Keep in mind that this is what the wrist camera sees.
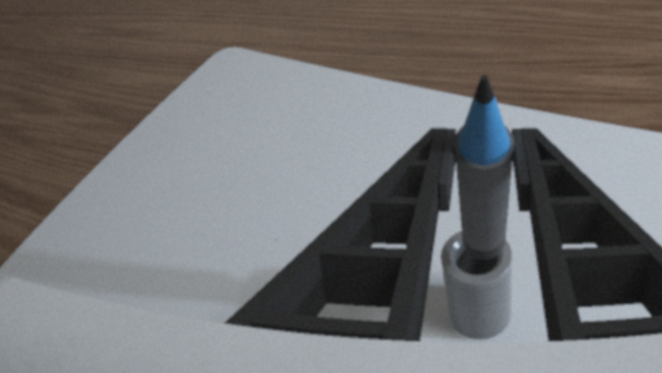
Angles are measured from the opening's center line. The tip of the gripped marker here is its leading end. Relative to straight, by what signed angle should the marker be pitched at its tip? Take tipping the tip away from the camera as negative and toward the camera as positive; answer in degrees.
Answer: +15°
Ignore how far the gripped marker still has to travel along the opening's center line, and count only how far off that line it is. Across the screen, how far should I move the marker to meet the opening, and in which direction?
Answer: 2.9 mm to the left
